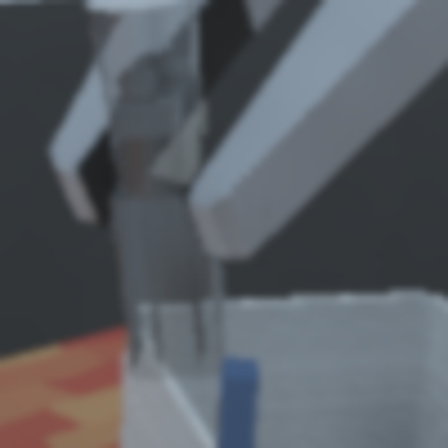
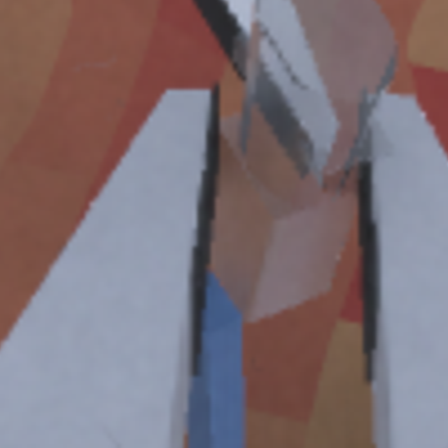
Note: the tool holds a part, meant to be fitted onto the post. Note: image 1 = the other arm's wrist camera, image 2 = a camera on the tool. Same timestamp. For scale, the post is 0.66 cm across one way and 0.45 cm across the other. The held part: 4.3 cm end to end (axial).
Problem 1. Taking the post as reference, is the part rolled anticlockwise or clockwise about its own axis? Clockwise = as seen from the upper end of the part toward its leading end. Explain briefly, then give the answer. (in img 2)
Across its leading end, its midline runs from x=218, y=279 to x=303, y=246
Matched to the post, that would run from x=220, y=282 to x=301, y=243
So it's rolled about 5° clockwise
So: Clockwise
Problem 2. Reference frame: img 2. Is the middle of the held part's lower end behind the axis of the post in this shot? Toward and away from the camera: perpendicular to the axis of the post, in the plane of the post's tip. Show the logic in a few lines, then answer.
Img 2: leading end at x=261, y=262, post at x=208, y=302
Img 1: leading end at x=181, y=359, post at x=240, y=367
Let g be the gap along the axis, d the offset away from img 2's camera, and s the offset to the right in img 2
s ≈ 5.8 mm
In img 2 it looks 4.1 mm out along the axis: 0.41 g + 0.91 d - 0.03 s = 4.1
In img 1 it looks 0.5 mm out along the axis: 0.92 g - 0.33 d + 0.18 s = 0.5
Solving: g = 0.9 mm, d = 4.3 mm
So: Yes
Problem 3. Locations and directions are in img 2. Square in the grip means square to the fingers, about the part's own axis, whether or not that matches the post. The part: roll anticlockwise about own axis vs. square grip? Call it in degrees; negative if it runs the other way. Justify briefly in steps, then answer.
Across its leading end, its midline runs from x=218, y=279 to x=303, y=246
Square in the fingers, that would run from x=213, y=258 to x=309, y=267
So it's rolled about 30° anticlockwise
So: 30
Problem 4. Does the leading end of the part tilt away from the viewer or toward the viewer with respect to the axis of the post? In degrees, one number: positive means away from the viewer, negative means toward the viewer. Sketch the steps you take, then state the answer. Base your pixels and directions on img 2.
Leading end at x=261, y=262
30 mm back along its center line: x=304, y=107
If it were straight, that would be at x=263, y=125
The difference has a component of 19.7 px away from the viewer
At about 9.13 px/mm, that's 19.7 / 9.13 = 2.2 mm
Its upper end leans asin(2.2 / 30) = 4° that way, so its leading end points toward the viewer
So: -4
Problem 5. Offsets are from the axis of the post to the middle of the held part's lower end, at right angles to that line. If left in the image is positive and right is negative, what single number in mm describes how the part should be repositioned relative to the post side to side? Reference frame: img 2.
+5.8 mm
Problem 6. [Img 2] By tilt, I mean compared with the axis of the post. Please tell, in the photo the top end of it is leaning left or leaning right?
right
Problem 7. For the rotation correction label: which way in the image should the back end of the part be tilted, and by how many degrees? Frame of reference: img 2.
Left, 7°
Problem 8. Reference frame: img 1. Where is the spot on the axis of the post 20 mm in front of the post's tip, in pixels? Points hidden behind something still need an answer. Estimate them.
x=250, y=207
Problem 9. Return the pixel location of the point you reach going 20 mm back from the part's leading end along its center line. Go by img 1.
x=163, y=198
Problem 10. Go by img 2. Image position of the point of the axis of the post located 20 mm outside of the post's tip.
x=204, y=219
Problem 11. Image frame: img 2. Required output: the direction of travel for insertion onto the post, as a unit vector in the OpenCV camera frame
[-0.01, 0.64, 0.77]
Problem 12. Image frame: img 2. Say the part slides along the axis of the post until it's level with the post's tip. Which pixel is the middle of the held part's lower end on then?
x=261, y=266
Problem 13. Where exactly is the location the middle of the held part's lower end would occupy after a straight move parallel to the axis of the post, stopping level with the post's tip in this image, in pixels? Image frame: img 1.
x=180, y=366
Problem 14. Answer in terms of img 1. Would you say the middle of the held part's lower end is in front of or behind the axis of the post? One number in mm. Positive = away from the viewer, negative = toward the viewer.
-0.9
